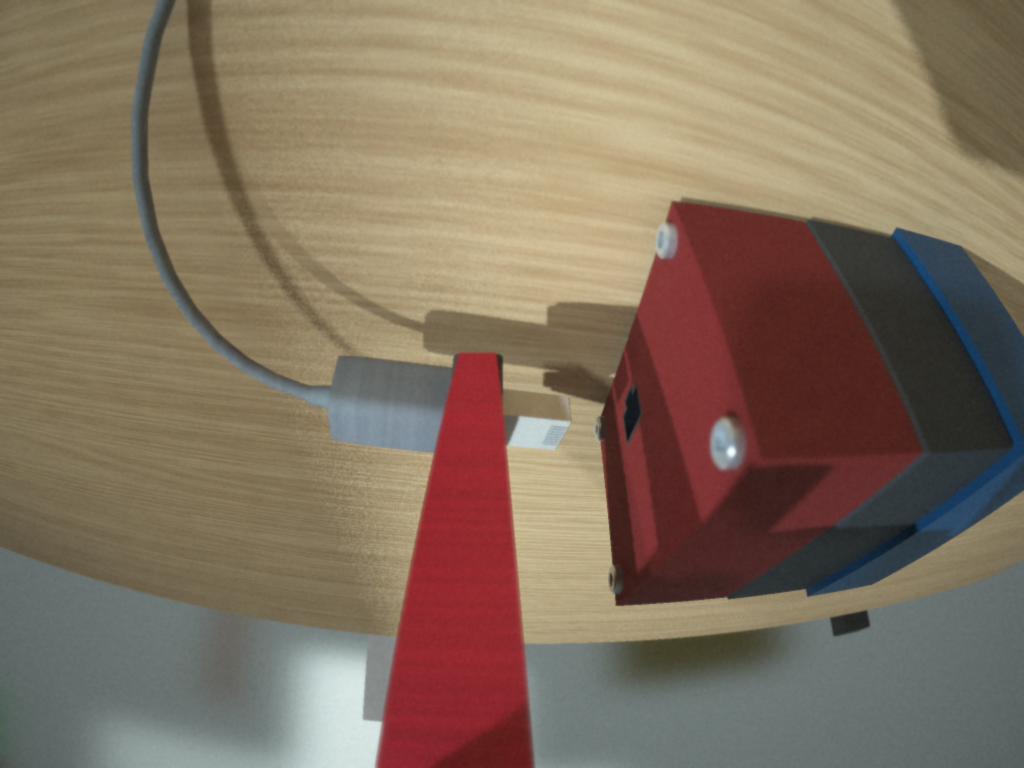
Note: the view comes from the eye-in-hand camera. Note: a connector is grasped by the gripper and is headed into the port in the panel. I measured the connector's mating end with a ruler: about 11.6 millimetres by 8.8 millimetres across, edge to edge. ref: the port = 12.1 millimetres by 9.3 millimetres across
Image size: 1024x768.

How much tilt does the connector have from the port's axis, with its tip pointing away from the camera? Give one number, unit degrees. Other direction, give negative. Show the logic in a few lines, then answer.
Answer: If it were straight, the connector would be seen about 81° from end-on
It's seen about 73° from end-on
Its back end leans 81 - 73 = 8° toward the camera, so its tip points away from the camera
So: +8

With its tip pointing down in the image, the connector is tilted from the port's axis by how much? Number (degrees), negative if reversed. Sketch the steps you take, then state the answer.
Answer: Tip at (562, 423)
30 mm back along its center line: (425, 408)
If it were straight, that would be at (425, 419)
The difference has a component of 10.8 px up in the image
At about 4.67 px/mm, that's 10.8 / 4.67 = 2.3 mm
Its back end leans asin(2.3 / 30) = 4° that way, so its tip points down in the image
So: +4
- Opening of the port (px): (631, 415)
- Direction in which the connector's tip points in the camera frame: [0.98, 0.12, 0.18]
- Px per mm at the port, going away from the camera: 1.2
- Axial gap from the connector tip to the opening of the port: 15.9 mm
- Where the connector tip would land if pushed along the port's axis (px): (632, 425)
